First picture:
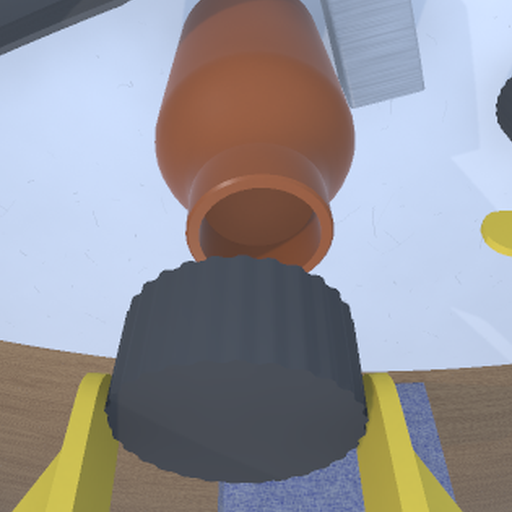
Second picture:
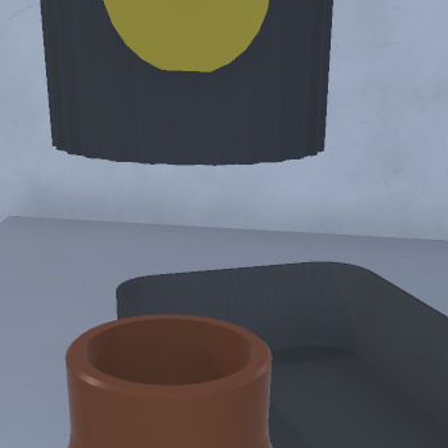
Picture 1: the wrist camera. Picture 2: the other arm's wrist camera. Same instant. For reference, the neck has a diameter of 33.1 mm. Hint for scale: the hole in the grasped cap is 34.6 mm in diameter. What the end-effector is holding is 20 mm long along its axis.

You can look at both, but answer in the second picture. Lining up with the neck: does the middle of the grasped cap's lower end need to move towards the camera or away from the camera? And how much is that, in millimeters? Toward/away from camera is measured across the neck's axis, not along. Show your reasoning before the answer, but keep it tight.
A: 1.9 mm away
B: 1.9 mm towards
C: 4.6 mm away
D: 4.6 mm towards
The second picture: leading end at (190, 143), neck at (169, 349)
The first picture: leading end at (239, 336), neck at (260, 237)
Let g be the gap along the axis, d the offset away from the second picture's camera, and s the offset to the right in the second picture
s ≈ 3.2 mm
In the second picture it looks 30.3 mm out along the axis: 0.92 g + 0.39 d - 0.01 s = 30.3
In the first picture it looks -4.5 mm across the axis (right is positive): -1.0 d + 0.03 s = -4.5
Solving: g = 31.0 mm, d = 4.6 mm
Final answer: D

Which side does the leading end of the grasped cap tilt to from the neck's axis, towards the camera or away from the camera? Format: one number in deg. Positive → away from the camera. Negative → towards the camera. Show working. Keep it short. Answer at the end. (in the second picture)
Leading end at (190, 143)
10 mm back along its center line: (189, 70)
If it were straight, that would be at (190, 70)
The difference has a component of 0.2 px away from the camera
At about 0.65 px/mm, that's 0.2 / 0.65 = 0.3 mm
Its tail end leans asin(0.3 / 10) = 2° that way, so its leading end points towards the camera
Final answer: -2
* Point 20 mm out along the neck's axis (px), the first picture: (263, 303)
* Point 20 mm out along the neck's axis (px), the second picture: (168, 225)
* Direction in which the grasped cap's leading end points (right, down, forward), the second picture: [-0.02, 0.89, 0.46]
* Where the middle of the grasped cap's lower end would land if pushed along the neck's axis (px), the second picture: (189, 338)
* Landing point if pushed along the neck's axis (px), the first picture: (239, 227)

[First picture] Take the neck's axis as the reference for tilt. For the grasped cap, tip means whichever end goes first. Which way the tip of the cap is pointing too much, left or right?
It points too much to the right.
